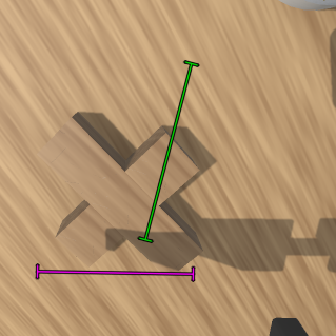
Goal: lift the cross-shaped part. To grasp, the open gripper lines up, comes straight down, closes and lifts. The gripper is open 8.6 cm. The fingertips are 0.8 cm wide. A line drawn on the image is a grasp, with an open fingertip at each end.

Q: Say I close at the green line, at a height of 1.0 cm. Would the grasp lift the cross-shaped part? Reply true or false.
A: false
